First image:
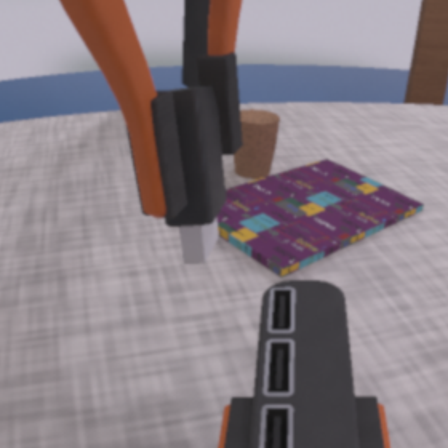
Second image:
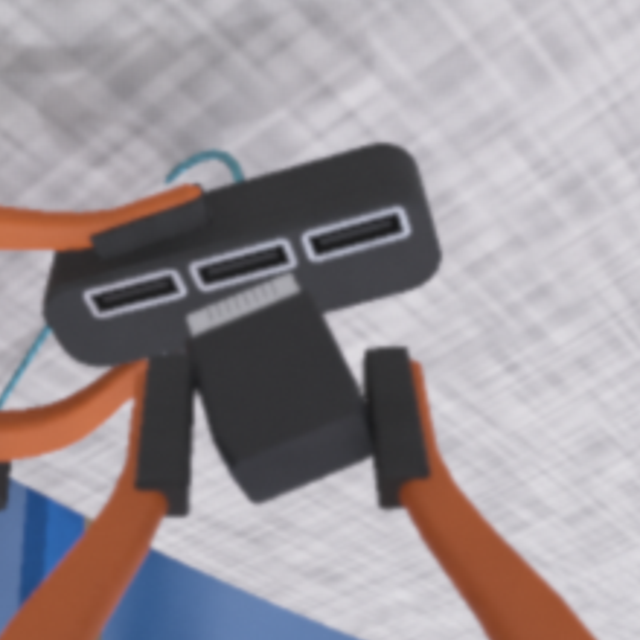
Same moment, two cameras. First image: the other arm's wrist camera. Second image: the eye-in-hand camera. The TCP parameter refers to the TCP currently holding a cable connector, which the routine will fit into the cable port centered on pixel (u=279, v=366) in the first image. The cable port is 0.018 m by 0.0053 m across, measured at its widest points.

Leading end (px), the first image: x=202, y=250
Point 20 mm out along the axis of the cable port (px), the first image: x=276, y=305
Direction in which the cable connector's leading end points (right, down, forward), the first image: [0.06, 0.92, 0.38]
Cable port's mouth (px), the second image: x=242, y=265
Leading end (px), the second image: x=243, y=305
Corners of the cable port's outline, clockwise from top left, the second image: x=194, y=267, x=283, y=243, x=291, y=263, x=204, y=286
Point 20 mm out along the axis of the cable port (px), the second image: x=243, y=336
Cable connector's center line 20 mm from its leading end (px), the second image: x=274, y=382
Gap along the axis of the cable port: 31.6 mm
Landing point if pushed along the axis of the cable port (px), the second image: x=242, y=190
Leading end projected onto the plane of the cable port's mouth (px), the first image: x=216, y=350

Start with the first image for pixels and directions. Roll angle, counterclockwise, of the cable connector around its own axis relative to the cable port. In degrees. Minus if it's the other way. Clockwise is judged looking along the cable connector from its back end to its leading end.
-1

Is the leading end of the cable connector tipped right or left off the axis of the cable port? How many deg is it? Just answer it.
1° right

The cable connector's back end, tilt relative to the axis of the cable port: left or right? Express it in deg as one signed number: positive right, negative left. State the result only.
-1

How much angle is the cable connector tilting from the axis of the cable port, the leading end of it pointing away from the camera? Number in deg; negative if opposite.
-14

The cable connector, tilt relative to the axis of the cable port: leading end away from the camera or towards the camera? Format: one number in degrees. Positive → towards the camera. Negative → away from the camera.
14

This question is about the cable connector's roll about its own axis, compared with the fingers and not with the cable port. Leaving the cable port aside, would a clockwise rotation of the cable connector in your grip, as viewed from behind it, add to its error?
No

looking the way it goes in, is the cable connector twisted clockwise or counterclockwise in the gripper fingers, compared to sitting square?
counterclockwise

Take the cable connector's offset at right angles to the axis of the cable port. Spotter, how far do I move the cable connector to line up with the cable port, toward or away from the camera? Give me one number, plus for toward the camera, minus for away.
+8.1 mm

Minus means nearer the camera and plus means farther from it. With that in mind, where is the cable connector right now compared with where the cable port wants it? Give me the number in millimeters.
+8.1 mm

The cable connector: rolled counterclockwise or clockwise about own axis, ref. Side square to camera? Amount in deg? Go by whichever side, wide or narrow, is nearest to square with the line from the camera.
13° clockwise
